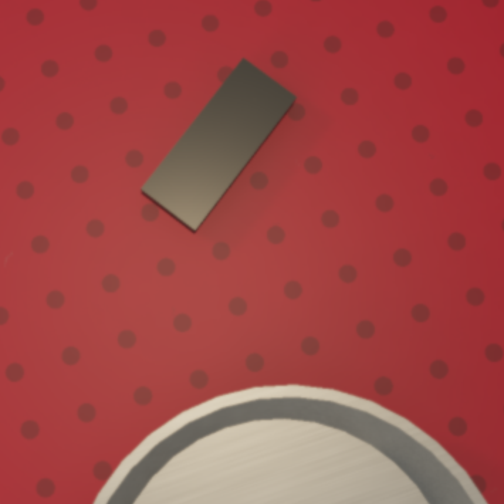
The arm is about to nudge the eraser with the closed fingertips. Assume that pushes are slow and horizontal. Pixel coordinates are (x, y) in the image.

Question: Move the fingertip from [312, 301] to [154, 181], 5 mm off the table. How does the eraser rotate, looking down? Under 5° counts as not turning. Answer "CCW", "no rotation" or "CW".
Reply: CW
